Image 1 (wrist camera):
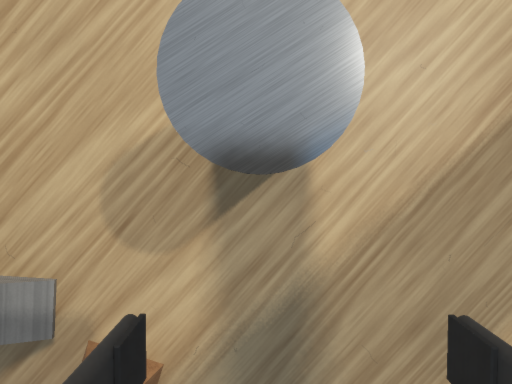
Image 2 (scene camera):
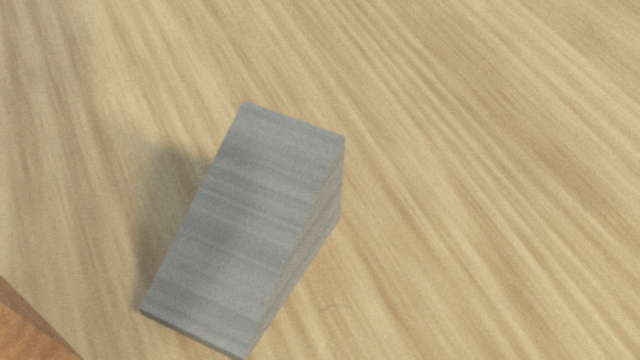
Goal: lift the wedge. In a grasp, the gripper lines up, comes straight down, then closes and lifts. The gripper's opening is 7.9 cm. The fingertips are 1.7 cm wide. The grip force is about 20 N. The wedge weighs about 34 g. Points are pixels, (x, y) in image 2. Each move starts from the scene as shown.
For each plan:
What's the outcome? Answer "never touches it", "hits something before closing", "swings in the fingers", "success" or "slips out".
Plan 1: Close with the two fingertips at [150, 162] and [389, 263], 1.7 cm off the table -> success
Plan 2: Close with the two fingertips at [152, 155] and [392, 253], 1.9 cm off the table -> success
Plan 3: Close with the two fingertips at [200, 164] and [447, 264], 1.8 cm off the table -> success
